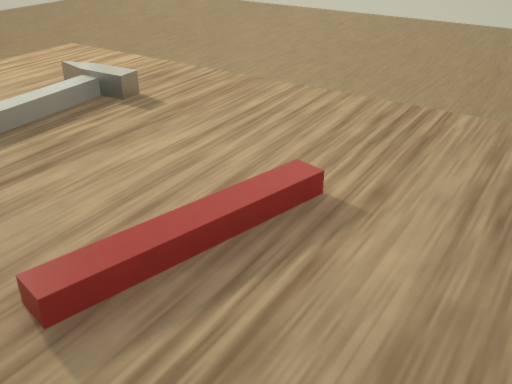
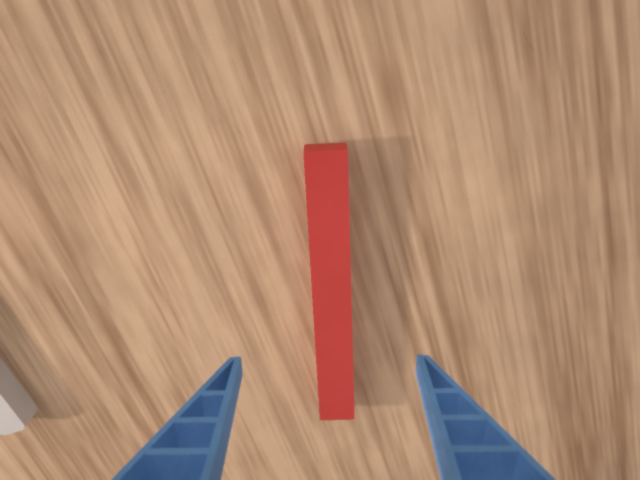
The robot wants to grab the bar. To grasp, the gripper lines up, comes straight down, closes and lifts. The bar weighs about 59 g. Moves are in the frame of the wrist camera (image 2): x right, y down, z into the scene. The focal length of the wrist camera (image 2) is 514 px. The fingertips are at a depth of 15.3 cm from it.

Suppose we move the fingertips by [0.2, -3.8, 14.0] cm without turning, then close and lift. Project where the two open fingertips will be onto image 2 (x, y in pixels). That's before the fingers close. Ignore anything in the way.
[283, 239] and [374, 238]

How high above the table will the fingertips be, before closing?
0.8 cm

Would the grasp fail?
No
